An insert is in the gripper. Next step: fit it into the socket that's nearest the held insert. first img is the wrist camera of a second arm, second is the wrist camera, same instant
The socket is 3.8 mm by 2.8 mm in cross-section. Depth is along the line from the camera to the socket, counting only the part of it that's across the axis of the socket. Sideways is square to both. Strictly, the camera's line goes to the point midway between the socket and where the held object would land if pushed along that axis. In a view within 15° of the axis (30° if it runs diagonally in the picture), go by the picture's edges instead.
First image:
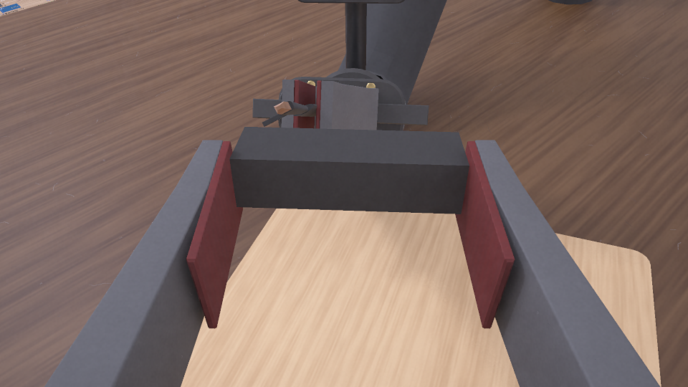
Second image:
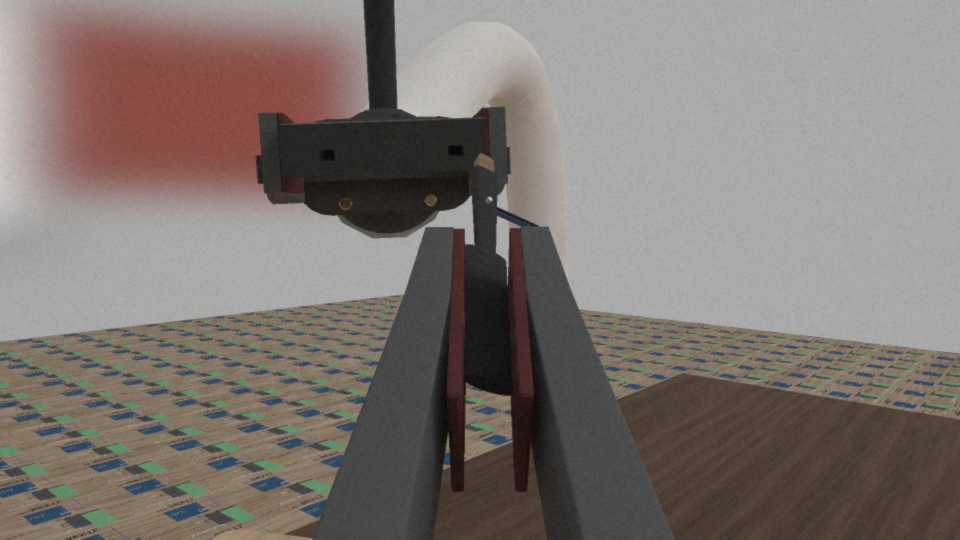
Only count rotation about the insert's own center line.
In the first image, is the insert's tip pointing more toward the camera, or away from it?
Toward
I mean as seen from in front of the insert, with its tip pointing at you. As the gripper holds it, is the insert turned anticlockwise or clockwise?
Anticlockwise
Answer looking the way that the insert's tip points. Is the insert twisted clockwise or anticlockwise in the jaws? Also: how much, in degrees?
Clockwise, 29°
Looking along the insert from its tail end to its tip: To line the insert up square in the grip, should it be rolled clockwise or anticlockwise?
Anticlockwise
